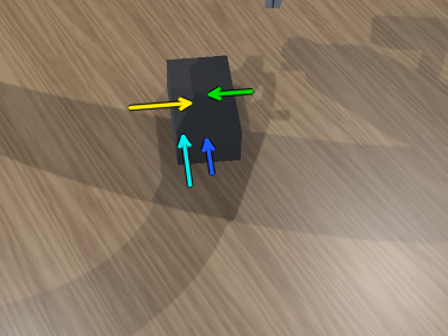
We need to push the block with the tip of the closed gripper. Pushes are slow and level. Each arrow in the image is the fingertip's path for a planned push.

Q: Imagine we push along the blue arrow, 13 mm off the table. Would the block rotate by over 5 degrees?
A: No.
